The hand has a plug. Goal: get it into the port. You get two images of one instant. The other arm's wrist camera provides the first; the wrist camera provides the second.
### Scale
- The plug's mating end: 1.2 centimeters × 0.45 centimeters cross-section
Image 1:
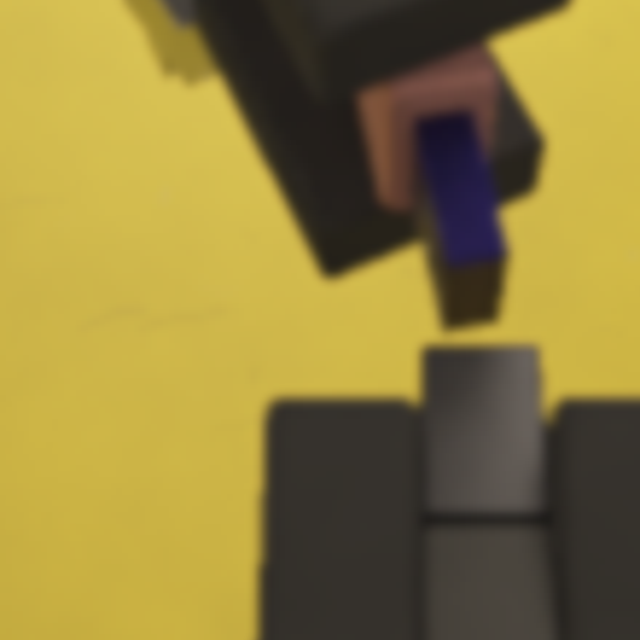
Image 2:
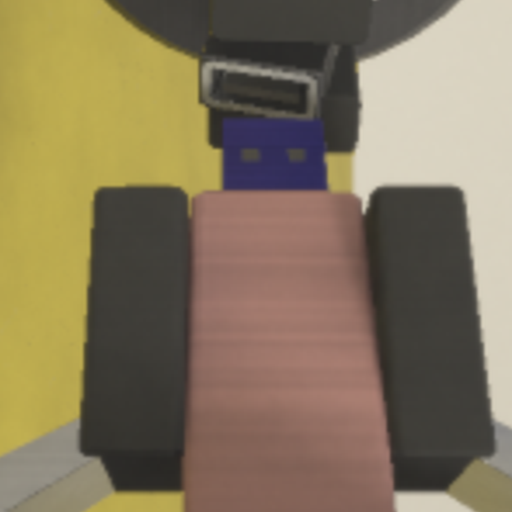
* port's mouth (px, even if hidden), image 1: (476, 407)
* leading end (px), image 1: (475, 297)
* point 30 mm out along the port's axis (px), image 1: (465, 91)
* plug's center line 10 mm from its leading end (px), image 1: (445, 173)
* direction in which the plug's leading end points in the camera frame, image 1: [0.20, 0.84, -0.50]
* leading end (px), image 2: (271, 129)
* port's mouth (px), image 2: (258, 91)
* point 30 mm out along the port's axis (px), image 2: (199, 257)
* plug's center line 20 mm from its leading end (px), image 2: (277, 272)
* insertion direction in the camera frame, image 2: [0.24, -0.50, 0.83]
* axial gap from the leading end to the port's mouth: 7.2 mm
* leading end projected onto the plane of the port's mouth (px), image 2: (282, 94)
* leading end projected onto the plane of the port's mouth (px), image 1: (478, 382)
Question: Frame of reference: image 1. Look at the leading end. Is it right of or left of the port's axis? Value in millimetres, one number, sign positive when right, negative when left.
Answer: 0.2
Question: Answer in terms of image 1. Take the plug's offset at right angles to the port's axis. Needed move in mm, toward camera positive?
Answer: -3.0 mm
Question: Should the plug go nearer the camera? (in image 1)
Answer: No
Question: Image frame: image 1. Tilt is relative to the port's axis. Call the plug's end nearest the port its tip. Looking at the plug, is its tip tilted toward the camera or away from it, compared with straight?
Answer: away
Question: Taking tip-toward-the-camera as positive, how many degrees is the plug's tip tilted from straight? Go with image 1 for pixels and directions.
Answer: -14 degrees
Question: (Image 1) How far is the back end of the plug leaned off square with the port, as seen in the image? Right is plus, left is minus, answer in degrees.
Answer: -11°
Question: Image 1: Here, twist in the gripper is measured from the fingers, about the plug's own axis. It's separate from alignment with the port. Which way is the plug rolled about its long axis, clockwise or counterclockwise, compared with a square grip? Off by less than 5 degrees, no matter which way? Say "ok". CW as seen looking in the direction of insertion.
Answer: ok
